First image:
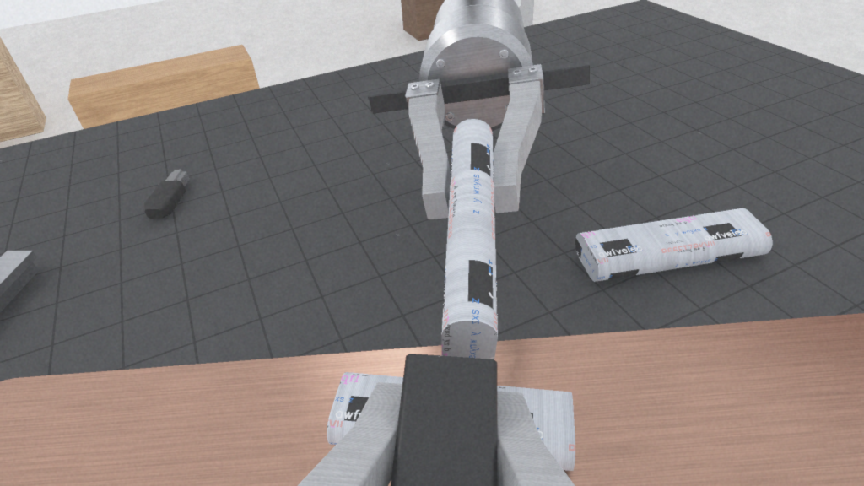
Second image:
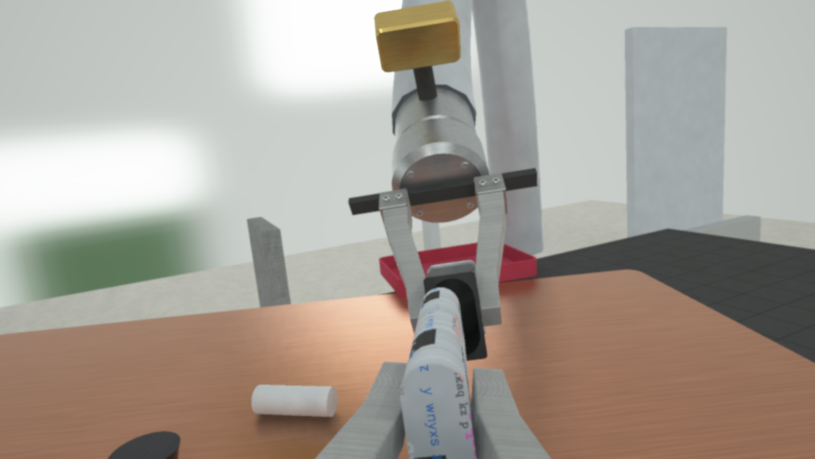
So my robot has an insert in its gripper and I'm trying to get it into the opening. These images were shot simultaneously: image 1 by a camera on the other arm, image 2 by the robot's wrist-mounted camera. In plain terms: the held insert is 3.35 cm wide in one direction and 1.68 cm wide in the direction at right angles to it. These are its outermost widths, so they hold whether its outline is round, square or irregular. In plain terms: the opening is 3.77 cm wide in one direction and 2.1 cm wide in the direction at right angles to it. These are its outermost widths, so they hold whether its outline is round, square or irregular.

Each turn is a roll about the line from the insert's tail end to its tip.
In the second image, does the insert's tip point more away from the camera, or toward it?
Away
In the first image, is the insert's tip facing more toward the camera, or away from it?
Toward
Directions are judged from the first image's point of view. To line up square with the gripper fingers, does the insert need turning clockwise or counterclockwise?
Counterclockwise
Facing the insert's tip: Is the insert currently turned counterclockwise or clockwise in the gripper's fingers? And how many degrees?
11° clockwise
